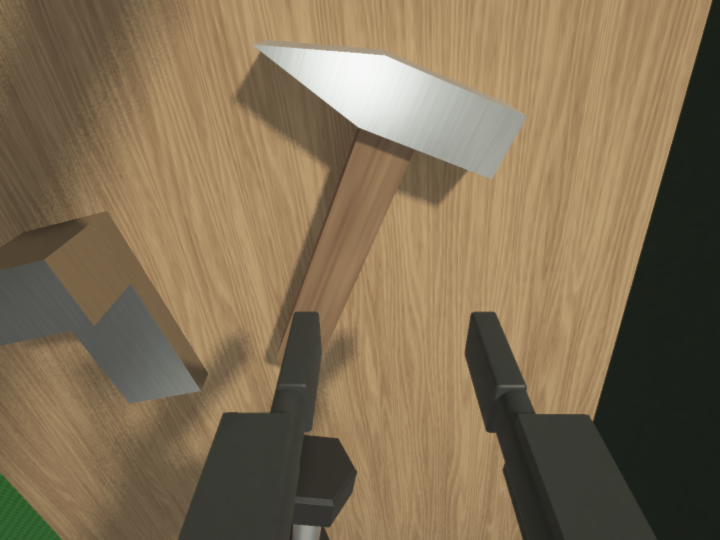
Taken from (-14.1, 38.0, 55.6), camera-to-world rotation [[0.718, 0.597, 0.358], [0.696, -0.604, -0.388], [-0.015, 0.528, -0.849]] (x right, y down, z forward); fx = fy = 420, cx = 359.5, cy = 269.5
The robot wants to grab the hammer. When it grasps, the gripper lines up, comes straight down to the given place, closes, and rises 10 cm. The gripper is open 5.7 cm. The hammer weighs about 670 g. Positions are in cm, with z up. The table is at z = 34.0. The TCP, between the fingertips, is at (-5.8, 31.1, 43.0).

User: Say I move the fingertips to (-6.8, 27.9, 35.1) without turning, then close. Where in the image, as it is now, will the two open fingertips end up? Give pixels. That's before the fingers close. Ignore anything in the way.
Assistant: (284, 264) and (384, 264)

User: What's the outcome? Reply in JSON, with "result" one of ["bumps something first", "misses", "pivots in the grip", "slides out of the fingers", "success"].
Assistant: {"result": "pivots in the grip"}
